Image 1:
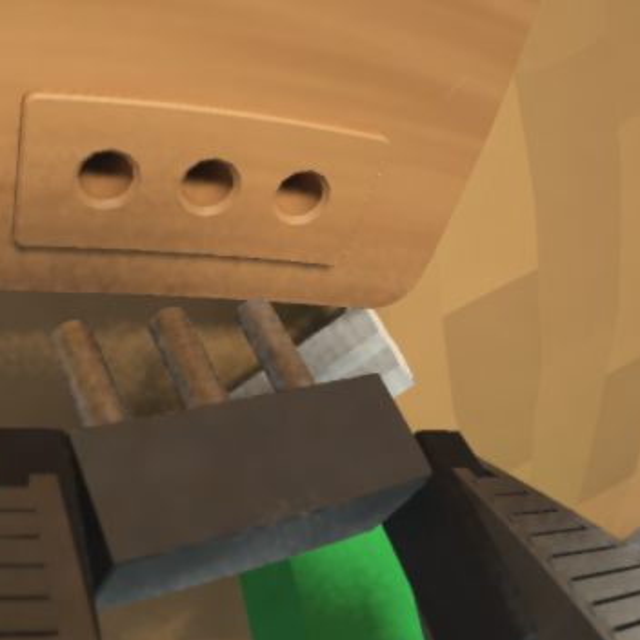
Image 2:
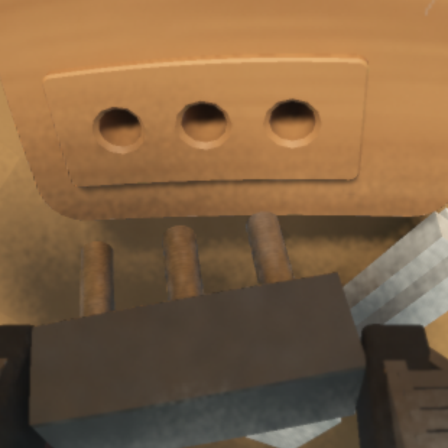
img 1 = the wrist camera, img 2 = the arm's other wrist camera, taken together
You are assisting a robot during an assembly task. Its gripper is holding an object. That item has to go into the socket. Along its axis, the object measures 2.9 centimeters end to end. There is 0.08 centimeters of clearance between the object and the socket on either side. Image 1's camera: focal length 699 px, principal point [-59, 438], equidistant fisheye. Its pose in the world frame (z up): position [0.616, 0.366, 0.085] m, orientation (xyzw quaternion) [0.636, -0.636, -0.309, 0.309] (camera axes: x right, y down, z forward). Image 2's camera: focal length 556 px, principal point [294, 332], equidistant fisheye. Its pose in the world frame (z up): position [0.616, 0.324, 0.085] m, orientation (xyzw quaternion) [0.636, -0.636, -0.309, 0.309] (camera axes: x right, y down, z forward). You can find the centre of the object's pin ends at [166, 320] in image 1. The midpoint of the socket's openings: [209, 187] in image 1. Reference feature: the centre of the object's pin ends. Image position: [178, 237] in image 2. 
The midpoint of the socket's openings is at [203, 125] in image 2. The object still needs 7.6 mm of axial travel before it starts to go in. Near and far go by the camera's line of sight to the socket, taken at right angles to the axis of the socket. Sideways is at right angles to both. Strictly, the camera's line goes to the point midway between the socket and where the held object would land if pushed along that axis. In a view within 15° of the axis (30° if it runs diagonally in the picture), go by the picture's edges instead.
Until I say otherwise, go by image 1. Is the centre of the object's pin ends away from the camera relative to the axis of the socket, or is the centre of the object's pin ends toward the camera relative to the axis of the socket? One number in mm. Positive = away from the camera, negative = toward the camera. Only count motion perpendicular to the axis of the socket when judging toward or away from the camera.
9.4
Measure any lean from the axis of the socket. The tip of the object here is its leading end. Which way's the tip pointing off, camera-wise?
Toward the camera.
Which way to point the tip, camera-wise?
Away from the camera.
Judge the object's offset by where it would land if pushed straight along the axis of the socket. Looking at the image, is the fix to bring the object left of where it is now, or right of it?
The fix is to bring it right.
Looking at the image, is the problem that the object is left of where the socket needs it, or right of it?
It's left of it.
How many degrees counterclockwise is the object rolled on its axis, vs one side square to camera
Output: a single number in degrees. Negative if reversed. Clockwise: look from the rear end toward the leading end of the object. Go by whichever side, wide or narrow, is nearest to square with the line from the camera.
-33
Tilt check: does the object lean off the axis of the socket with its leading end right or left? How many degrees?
7° left
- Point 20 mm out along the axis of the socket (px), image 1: [268, 305]
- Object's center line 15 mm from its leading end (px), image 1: [219, 429]
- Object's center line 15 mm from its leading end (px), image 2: [189, 324]
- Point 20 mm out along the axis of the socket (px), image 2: [180, 220]
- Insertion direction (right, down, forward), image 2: [0.00, -0.79, 0.62]
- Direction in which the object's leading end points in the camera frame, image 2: [-0.21, -0.83, 0.51]
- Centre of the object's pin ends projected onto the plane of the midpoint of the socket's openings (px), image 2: [186, 203]
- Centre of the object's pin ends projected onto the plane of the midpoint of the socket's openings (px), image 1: [152, 278]
